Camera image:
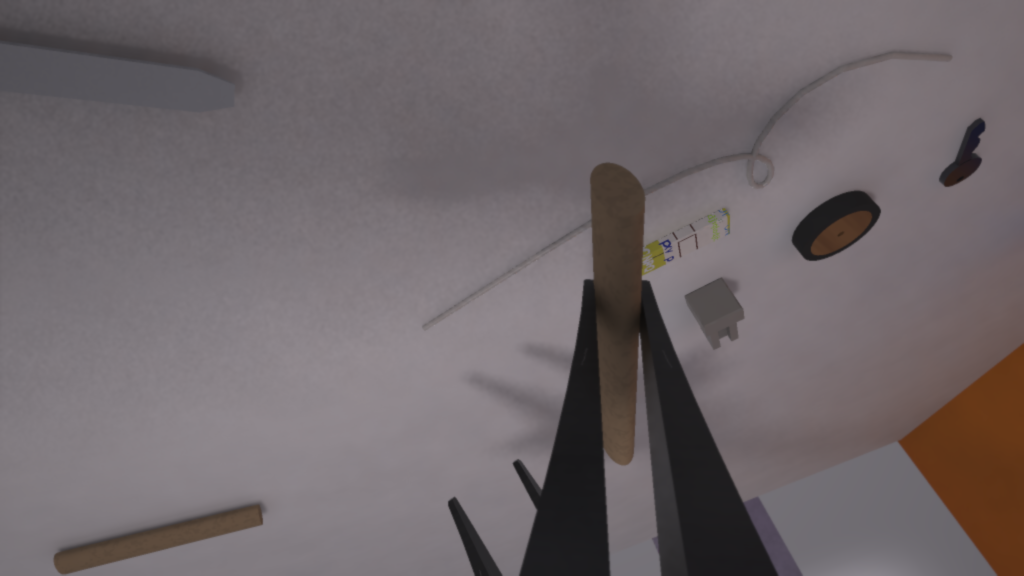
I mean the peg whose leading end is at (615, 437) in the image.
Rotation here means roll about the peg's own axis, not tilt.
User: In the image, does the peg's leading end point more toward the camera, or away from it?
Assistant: Away
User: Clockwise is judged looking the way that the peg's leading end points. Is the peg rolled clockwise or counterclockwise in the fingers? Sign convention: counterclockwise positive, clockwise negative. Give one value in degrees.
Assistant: 13.8
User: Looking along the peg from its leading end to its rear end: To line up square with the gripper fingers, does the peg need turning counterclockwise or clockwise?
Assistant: Counterclockwise
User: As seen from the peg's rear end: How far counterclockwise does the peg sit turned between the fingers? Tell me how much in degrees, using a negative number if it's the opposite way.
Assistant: 13.8
